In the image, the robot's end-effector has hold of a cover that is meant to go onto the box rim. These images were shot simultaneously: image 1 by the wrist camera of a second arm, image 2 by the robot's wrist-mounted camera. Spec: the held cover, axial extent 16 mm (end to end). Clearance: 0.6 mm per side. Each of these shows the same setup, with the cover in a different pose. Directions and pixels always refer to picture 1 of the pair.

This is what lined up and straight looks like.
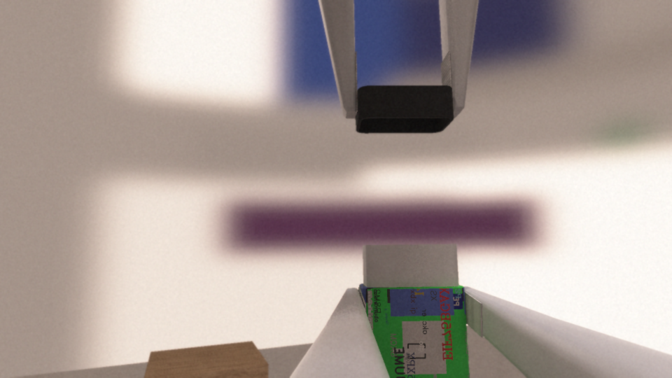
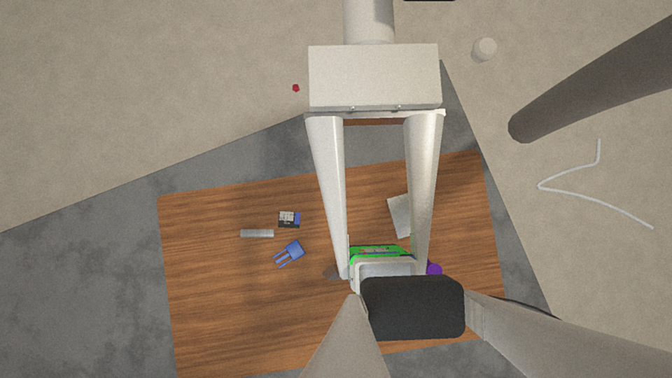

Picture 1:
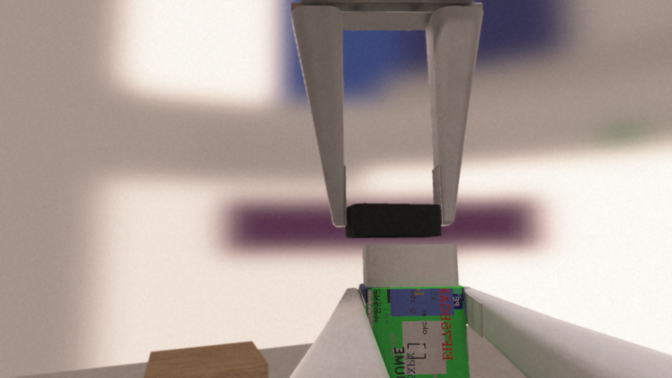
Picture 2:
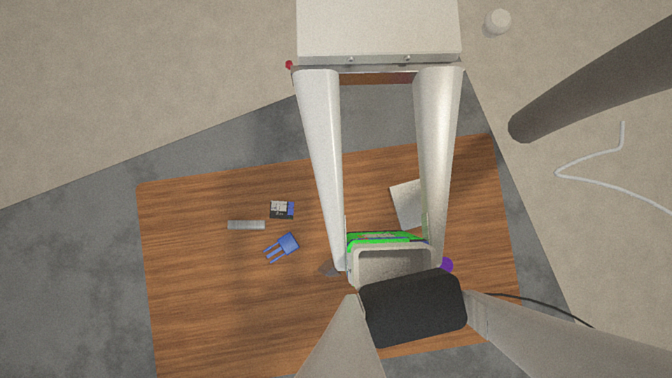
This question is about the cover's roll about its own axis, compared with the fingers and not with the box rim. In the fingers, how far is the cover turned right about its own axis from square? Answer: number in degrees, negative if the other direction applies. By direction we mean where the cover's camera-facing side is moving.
+11

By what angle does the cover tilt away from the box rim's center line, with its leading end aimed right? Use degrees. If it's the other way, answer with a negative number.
0

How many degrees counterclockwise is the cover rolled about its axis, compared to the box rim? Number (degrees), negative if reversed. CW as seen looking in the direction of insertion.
+11

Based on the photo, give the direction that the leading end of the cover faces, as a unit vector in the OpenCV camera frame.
[0.01, 0.99, -0.16]

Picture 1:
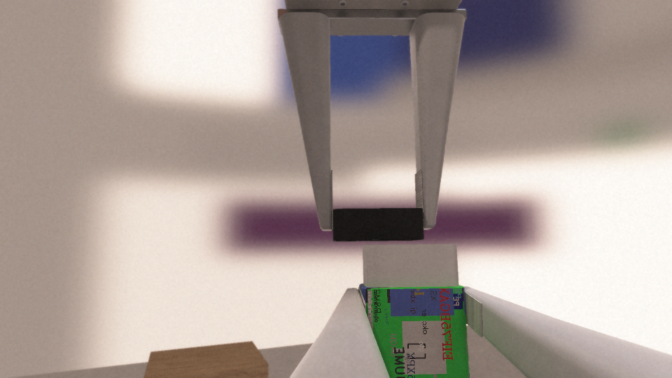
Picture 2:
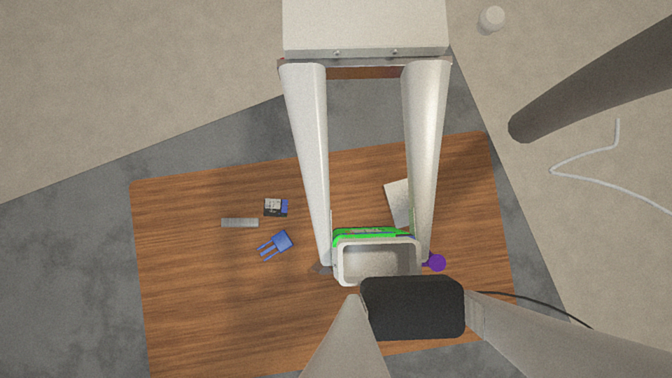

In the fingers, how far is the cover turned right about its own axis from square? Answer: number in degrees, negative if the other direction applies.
0

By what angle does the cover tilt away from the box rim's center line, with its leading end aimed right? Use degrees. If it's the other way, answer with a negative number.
0

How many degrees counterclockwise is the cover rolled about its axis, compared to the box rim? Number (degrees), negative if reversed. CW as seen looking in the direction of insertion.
0

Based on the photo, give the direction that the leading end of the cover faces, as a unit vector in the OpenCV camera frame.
[0.01, 0.99, -0.16]
